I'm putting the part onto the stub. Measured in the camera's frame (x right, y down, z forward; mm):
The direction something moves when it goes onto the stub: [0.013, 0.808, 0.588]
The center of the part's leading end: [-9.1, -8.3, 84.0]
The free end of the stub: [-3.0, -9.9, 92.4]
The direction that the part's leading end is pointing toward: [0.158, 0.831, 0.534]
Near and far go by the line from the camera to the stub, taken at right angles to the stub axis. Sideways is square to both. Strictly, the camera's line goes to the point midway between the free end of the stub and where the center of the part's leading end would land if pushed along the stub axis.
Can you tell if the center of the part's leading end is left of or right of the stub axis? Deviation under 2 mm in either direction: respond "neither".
left
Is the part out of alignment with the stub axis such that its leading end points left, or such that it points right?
right
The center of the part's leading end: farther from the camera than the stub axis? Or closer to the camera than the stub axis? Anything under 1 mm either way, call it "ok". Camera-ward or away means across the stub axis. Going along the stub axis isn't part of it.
closer
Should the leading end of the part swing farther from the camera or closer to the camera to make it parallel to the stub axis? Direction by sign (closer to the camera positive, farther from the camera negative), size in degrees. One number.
-4.1
